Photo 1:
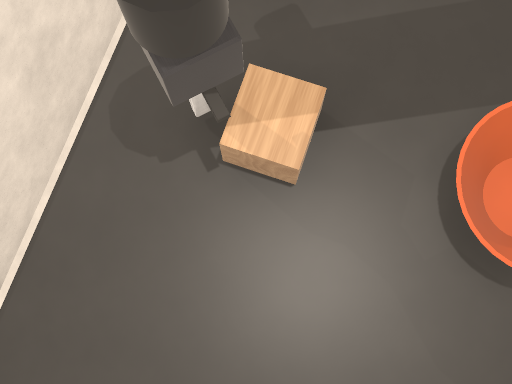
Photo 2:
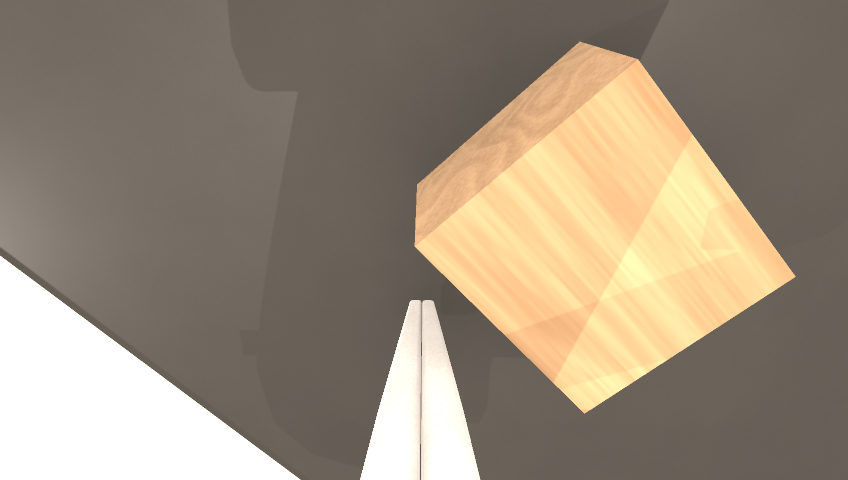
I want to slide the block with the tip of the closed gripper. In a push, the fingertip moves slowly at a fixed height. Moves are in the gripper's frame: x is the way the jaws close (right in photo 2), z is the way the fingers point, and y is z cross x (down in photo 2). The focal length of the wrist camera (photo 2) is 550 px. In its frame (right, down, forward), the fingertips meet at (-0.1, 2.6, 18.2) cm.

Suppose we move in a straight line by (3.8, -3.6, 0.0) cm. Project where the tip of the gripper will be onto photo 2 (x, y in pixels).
(546, 217)

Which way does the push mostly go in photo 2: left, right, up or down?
right

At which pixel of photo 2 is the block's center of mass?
(582, 224)

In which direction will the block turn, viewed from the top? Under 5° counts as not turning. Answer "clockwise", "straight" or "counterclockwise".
straight

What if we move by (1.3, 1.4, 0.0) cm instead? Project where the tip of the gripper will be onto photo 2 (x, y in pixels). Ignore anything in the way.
(460, 352)
